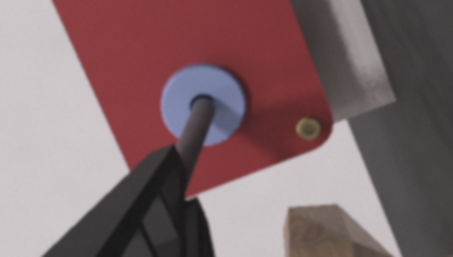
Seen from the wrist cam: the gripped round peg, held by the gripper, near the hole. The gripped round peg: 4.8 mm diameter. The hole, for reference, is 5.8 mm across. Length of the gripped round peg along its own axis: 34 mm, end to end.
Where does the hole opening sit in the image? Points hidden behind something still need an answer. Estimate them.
(203, 106)

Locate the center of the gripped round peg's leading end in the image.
(204, 109)

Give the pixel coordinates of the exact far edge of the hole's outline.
(205, 120)

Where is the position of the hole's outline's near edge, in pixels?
(201, 93)

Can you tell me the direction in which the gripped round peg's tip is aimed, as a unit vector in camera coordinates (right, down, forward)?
[0.26, -0.46, 0.85]

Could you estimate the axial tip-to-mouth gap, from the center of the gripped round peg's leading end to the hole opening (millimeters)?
2

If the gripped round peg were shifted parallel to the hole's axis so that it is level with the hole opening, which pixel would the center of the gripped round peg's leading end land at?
(203, 106)

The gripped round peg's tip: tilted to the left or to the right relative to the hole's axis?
right

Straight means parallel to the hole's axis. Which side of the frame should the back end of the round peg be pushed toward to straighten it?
Right

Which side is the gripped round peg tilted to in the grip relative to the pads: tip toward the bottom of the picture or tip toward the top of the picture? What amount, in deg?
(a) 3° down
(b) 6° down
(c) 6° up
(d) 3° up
c

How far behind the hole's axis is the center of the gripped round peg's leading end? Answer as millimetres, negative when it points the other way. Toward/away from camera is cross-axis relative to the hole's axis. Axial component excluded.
0

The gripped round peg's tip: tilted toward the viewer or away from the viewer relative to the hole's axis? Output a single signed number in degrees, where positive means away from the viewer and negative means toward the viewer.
-11

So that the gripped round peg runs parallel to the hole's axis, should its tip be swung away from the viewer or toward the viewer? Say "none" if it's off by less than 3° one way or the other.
away
